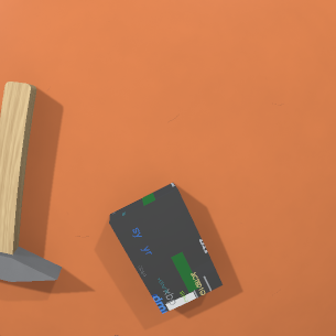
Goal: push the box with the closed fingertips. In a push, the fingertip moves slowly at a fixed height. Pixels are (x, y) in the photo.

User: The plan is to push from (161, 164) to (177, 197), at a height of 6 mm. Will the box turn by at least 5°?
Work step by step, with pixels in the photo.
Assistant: In the photo, it goes mostly down.
The center of mass is at (168, 251).
The push's line passes right of the center of mass.
Pushing down, right of the center of mass, turns it clockwise.
Answer: Yes.
